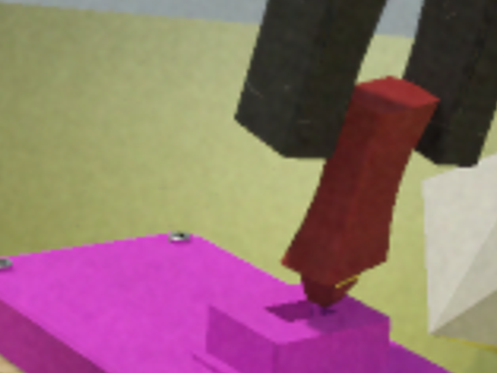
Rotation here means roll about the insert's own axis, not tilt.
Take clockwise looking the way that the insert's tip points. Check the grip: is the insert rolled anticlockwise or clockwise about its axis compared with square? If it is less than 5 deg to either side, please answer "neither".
Anticlockwise
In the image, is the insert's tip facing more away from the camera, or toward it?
Away
